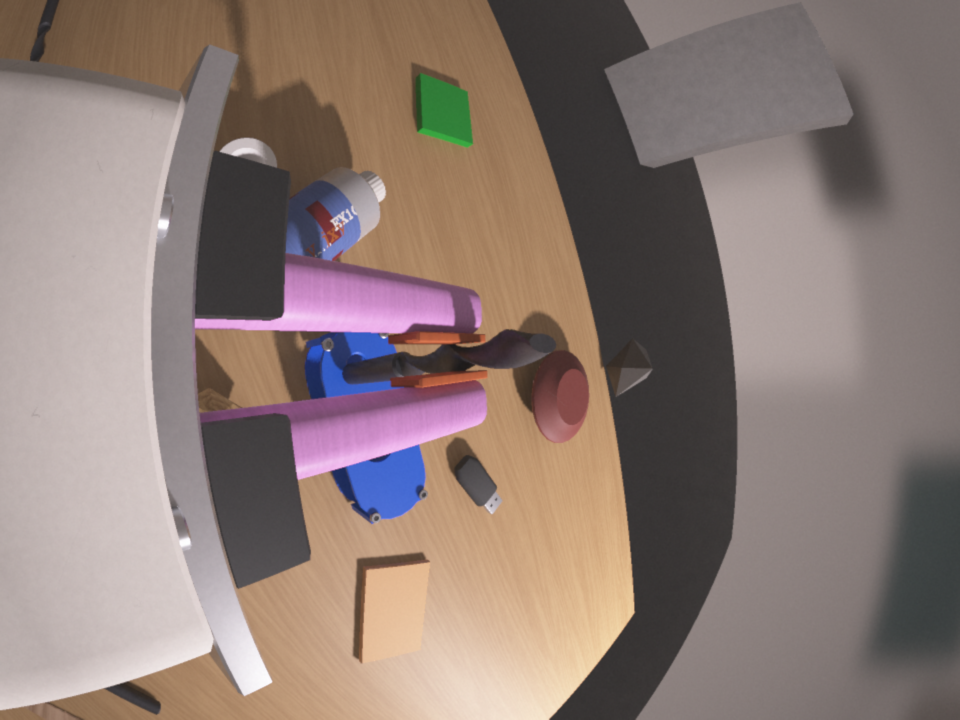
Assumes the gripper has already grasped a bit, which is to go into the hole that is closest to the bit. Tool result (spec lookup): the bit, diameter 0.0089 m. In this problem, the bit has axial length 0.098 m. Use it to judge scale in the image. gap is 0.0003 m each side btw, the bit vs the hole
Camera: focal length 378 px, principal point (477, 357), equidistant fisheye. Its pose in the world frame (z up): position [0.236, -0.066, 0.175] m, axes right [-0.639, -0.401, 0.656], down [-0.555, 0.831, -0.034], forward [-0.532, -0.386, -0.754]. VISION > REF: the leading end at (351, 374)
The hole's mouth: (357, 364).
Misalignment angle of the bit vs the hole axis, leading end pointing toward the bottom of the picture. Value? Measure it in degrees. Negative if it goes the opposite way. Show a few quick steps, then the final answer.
Leading end at (351, 374)
50 mm back along its center line: (415, 363)
If it were straight, that would be at (413, 374)
The difference has a component of 10.8 px toward the top of the picture
At about 3.34 px/mm, that's 10.8 / 3.34 = 3.2 mm
Its tail end leans asin(3.2 / 50) = 4° that way, so its leading end points toward the bottom of the picture
Answer: 4
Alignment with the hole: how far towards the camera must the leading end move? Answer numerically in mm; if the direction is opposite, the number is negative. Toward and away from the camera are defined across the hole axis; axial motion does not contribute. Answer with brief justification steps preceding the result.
Leading end at (351, 374), hole at (357, 364)
Gap along the axis ≈ 2.2 mm
Pushed straight in, it lands at (349, 374)
Its miss has a component of 8.5 px nearer to the camera
Scale that way ≈ 2.17 px/mm
Offset = 8.5 / 2.17 = 3.9 mm
Answer: -3.9
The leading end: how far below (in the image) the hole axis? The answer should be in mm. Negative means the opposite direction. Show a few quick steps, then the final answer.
Leading end at (351, 374), hole at (357, 364)
Gap along the axis ≈ 2.2 mm
Pushed straight in, it lands at (349, 374)
Its miss has a component of 8.9 px toward the bottom of the picture
Scale that way ≈ 2.39 px/mm
Offset = 8.9 / 2.39 = 3.7 mm
Answer: 3.7
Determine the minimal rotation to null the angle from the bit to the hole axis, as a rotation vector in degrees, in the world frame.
[-3, -1, 0]
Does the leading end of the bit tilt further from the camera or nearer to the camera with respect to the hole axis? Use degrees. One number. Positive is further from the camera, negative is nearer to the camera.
-1
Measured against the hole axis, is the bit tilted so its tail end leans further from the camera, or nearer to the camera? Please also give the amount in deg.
further, 1°
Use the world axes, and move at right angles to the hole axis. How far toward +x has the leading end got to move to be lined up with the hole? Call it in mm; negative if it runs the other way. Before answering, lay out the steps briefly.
Move toward the bottom of the picture ≈ -3.7 mm, along [-0.56, 0.83, 0.00]
Move further from the camera ≈ 3.9 mm, along [-0.83, -0.56, 0.00]
x: -3.7 × -0.56 + 3.9 × -0.83 = -1.2 mm
Answer: -1.2
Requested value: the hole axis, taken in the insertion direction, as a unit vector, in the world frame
[0.00, 0.00, -1.00]
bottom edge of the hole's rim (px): (357, 376)
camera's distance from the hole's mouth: 16.2 cm
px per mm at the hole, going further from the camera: 2.2
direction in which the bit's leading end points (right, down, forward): [-0.66, 0.10, 0.74]
